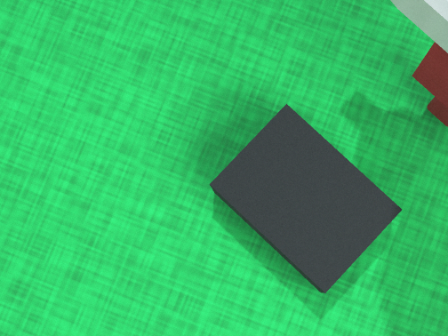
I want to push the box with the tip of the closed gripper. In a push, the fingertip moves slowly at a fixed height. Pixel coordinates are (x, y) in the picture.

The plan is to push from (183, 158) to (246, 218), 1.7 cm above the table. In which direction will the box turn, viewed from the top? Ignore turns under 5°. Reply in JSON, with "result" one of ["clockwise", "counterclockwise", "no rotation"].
{"result": "counterclockwise"}
